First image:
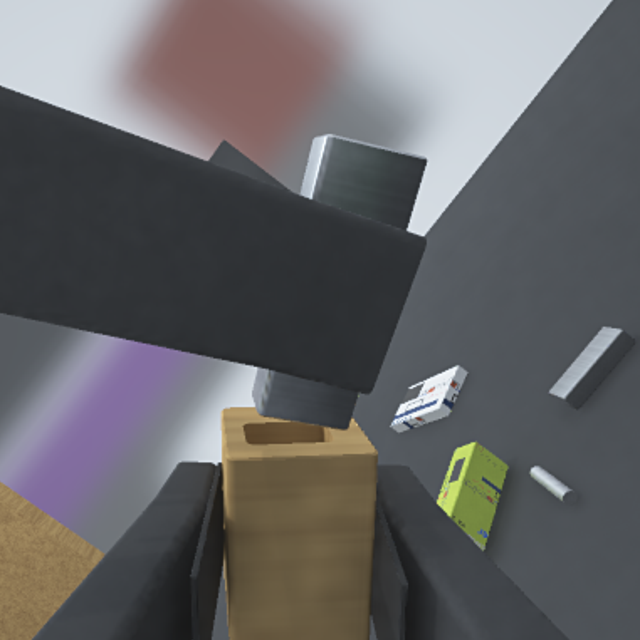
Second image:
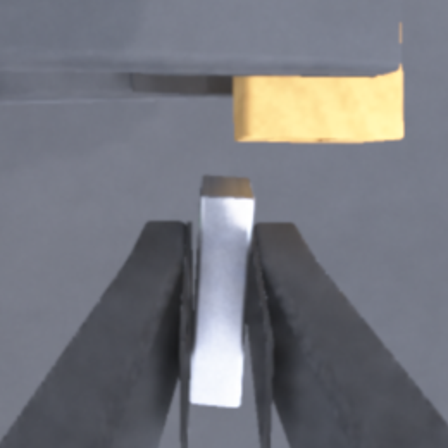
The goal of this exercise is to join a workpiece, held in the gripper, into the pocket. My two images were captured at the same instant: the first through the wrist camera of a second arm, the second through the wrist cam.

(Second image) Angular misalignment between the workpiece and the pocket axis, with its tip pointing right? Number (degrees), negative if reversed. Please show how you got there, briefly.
Tip at (226, 185)
30 mm back along its center line: (217, 325)
If it were straight, that would be at (227, 338)
The difference has a component of 11.5 px left
At about 4.97 px/mm, that's 11.5 / 4.97 = 2.3 mm
Its back end leans asin(2.3 / 30) = 4° that way, so its tip points right
=> 4
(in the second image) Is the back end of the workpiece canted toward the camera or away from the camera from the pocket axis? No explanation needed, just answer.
Away
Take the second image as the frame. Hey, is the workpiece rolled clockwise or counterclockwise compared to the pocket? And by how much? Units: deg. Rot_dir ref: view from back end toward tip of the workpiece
Counterclockwise, 2°
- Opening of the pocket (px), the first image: (287, 432)
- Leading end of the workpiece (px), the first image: (298, 412)
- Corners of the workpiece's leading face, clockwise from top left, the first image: (250, 393), (334, 408), (349, 432), (257, 416)
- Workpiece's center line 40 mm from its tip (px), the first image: (362, 170)
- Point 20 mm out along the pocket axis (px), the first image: (287, 332)
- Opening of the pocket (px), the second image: (299, 139)
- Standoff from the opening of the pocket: 9.2 mm
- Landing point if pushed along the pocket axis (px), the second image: (226, 139)
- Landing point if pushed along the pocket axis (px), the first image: (297, 462)
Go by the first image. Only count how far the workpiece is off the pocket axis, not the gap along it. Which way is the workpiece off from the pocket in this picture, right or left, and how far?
Right, 1.9 mm
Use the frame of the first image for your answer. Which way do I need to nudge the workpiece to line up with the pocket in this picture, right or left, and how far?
Left, 1.9 mm
